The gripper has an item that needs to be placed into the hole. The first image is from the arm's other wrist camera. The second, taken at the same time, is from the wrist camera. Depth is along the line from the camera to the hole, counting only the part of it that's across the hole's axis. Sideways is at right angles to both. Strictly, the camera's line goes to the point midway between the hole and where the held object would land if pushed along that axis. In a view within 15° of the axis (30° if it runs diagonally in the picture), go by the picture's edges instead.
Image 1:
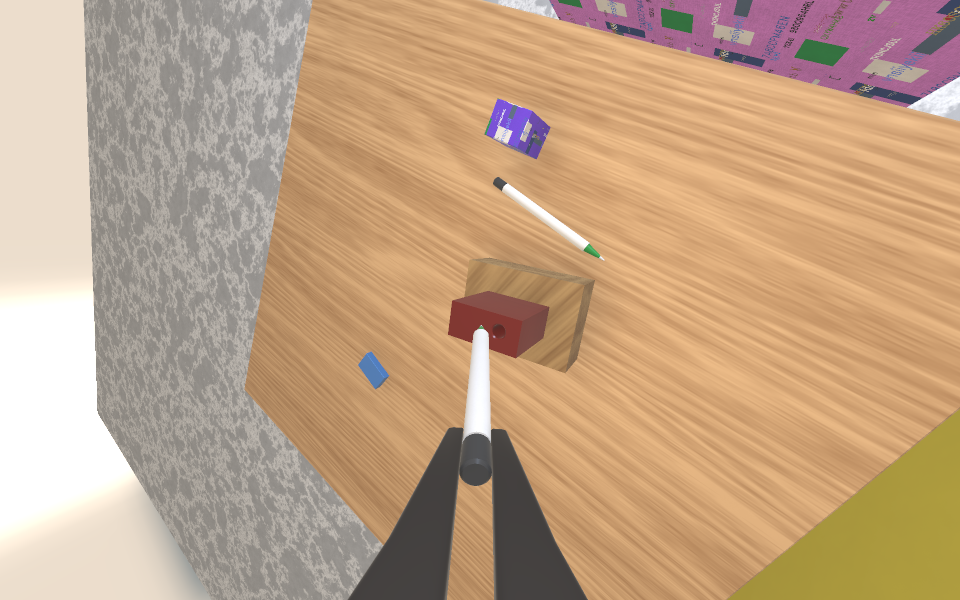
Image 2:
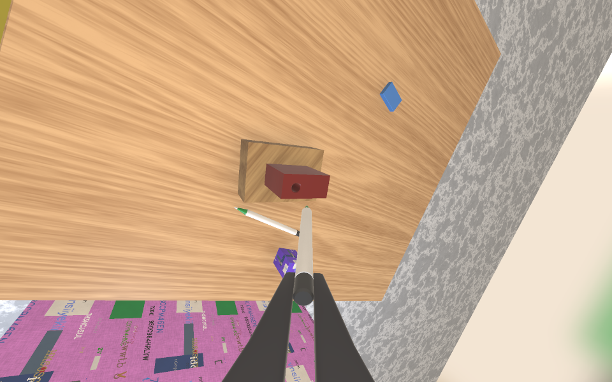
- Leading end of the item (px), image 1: (481, 325)
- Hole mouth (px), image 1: (498, 331)
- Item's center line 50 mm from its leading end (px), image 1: (480, 354)
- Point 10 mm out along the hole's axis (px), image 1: (492, 334)
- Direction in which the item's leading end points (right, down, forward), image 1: [0.01, -0.25, 0.97]
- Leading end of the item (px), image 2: (306, 205)
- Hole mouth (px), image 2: (296, 187)
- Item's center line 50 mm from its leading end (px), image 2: (306, 223)
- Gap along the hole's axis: 30 mm
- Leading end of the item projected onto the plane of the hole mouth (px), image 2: (295, 197)
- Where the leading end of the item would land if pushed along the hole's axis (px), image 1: (500, 317)

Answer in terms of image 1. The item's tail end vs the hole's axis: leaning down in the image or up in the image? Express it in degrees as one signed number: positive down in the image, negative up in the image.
18

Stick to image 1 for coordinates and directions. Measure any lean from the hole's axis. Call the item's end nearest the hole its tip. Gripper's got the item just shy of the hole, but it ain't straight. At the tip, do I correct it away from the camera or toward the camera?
Toward

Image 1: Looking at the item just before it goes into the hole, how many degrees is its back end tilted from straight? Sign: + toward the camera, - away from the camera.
+23°

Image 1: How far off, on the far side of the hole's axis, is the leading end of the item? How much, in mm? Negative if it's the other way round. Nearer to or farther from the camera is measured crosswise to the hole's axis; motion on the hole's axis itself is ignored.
-7

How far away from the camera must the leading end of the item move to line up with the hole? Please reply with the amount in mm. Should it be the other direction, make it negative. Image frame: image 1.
7

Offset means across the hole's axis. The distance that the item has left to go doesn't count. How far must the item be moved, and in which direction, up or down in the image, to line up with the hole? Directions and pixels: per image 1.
10 mm down

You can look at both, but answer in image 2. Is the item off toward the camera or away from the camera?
away from the camera

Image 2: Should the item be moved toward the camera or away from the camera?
toward the camera
